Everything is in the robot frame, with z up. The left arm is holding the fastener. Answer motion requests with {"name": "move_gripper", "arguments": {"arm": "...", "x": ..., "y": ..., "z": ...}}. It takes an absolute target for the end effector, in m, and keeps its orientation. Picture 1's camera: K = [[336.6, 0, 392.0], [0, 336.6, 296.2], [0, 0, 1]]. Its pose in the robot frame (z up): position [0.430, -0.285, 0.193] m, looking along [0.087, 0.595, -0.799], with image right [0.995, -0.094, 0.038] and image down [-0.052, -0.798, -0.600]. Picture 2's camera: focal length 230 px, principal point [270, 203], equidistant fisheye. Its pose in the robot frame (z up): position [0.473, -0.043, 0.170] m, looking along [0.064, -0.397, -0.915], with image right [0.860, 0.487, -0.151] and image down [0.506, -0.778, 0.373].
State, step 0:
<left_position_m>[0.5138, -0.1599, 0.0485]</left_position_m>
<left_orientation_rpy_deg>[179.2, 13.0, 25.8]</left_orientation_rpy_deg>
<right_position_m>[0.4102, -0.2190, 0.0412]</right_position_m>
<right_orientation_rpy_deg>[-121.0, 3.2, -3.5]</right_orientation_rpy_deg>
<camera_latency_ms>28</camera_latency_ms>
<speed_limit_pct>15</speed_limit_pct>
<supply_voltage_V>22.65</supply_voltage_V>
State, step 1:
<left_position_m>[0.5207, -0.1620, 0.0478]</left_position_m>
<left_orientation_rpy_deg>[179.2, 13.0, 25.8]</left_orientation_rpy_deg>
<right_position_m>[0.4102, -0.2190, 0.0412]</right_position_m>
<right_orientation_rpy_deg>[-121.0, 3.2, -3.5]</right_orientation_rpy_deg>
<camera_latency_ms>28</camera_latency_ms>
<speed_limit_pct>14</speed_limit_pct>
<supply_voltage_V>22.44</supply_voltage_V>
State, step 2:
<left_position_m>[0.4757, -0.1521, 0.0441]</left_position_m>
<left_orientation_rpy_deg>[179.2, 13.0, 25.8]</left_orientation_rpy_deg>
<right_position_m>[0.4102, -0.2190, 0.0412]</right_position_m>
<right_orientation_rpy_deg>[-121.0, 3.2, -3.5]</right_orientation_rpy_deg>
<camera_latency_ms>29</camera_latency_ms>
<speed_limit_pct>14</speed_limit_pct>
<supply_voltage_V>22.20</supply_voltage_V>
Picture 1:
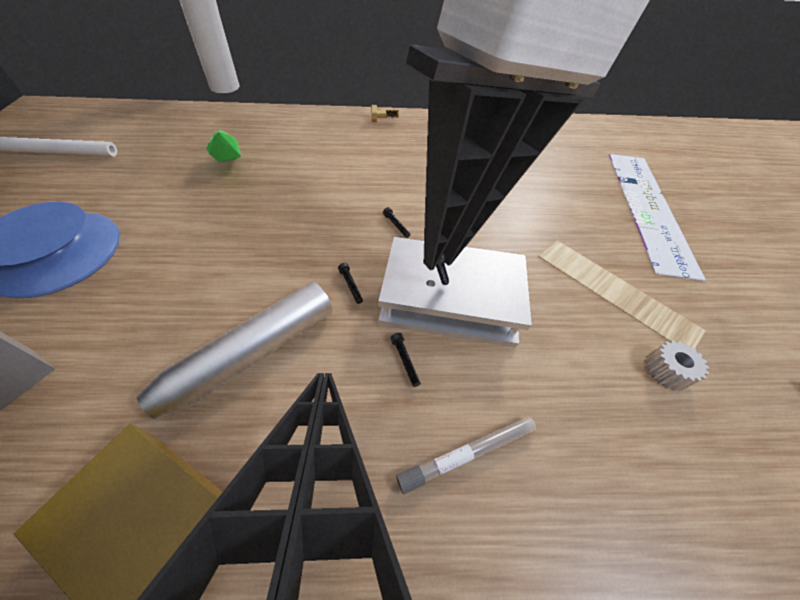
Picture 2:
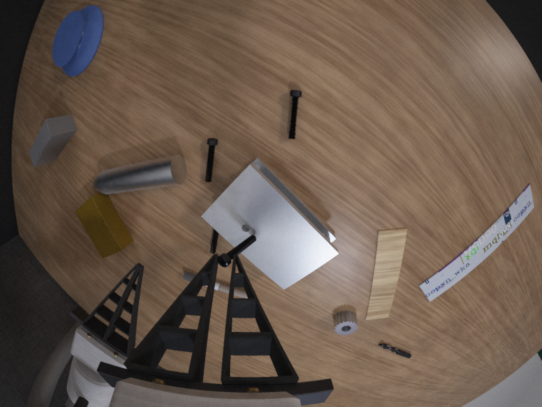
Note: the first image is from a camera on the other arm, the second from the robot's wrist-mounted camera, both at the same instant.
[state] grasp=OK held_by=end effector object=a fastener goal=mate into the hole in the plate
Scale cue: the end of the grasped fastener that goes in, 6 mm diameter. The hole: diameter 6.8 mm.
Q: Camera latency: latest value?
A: 29 ms
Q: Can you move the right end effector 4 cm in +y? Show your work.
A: Now at [0.4102, -0.2190, 0.0412]
Move by [0.0000, 0.0400, 0.0000]
x: 0.4102 + 0.0000 = 0.4102
y: -0.2190 + 0.0400 = -0.1790
z: 0.0412 + 0.0000 = 0.0412
Answer: {"name": "move_gripper", "arguments": {"arm": "right", "x": 0.4102, "y": -0.1790, "z": 0.0412}}
